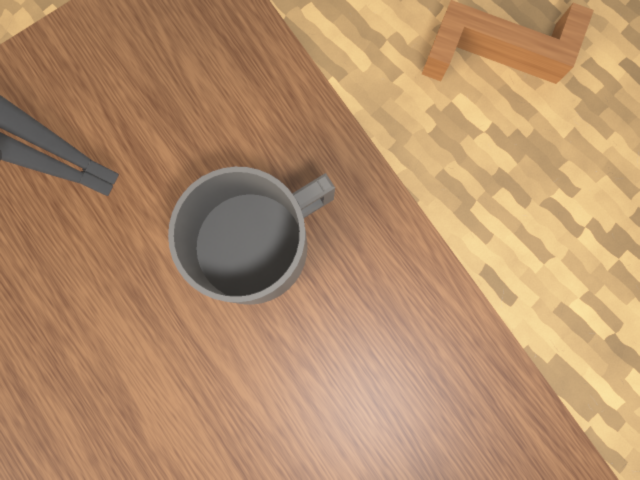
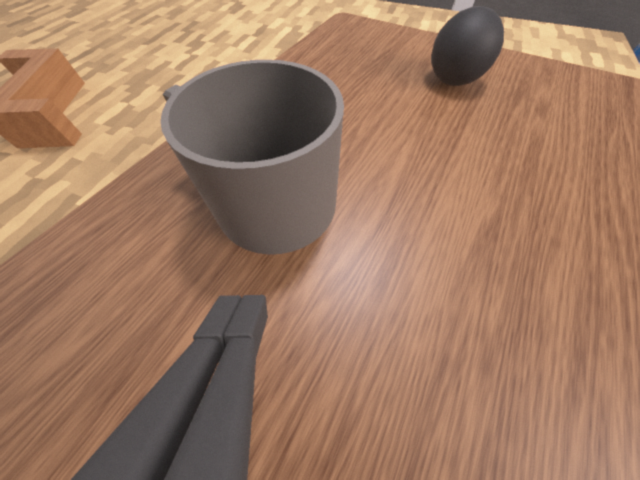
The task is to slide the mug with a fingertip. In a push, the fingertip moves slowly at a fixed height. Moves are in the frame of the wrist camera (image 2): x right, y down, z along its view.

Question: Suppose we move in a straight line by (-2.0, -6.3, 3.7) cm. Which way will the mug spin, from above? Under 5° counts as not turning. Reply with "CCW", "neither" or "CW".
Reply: CW

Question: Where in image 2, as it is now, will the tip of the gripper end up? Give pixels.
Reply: (225, 163)

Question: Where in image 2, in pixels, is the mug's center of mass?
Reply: (263, 168)
